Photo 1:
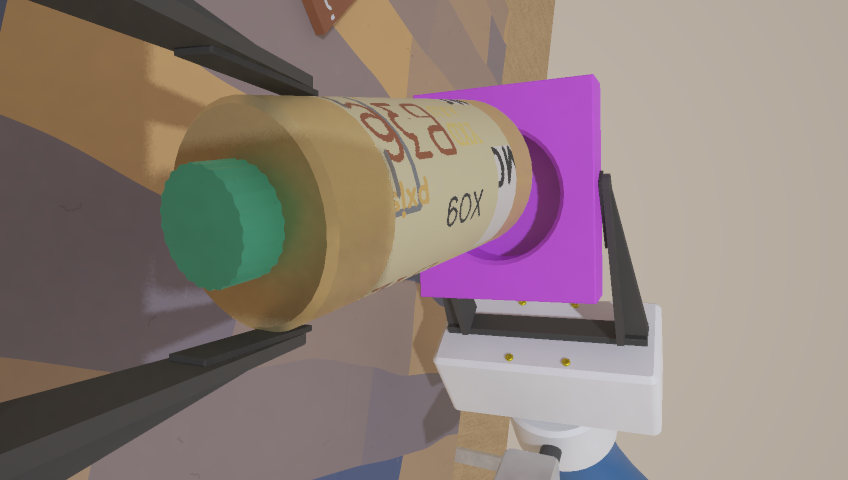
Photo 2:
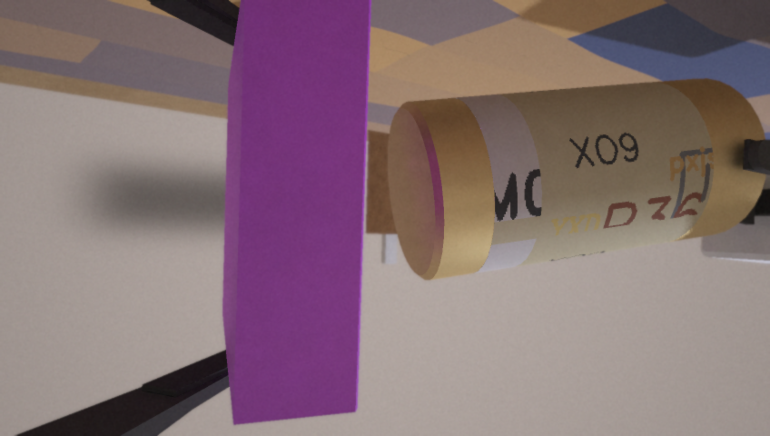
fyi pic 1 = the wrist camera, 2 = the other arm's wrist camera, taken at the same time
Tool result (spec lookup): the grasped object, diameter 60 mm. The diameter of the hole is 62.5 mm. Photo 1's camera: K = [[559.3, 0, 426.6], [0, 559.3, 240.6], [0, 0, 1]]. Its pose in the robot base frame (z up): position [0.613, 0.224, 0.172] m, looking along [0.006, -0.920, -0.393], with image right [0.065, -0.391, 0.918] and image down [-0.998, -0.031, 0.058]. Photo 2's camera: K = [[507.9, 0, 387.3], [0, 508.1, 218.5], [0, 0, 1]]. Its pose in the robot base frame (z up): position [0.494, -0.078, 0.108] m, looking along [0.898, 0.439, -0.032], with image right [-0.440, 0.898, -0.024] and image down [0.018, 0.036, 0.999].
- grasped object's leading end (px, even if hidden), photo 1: (466, 173)
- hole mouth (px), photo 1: (492, 195)
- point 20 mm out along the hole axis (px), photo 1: (479, 196)
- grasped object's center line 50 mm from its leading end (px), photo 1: (397, 187)
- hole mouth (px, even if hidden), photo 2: (317, 191)
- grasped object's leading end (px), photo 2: (408, 192)
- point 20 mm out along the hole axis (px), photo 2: (381, 193)
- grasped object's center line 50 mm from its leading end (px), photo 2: (542, 176)
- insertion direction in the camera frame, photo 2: [-0.94, -0.02, -0.33]
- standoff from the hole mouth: 33 mm
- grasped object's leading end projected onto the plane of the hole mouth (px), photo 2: (311, 188)
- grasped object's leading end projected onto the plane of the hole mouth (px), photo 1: (490, 175)
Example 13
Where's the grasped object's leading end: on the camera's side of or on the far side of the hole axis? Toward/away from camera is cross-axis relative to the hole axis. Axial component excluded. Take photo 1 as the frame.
far side
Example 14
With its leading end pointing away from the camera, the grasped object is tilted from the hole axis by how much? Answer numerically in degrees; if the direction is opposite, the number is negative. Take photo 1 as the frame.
-9
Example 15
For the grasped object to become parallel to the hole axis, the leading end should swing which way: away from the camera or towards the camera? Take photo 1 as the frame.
away
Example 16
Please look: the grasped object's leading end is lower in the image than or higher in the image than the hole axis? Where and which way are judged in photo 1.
higher
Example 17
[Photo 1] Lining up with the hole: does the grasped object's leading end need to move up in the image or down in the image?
down
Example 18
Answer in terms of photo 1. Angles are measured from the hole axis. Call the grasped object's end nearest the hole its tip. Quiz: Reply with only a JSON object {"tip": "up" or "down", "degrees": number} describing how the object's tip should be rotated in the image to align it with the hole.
{"tip": "down", "degrees": 7}
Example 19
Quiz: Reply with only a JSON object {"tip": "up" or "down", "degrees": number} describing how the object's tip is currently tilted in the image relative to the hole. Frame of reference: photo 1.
{"tip": "up", "degrees": 7}
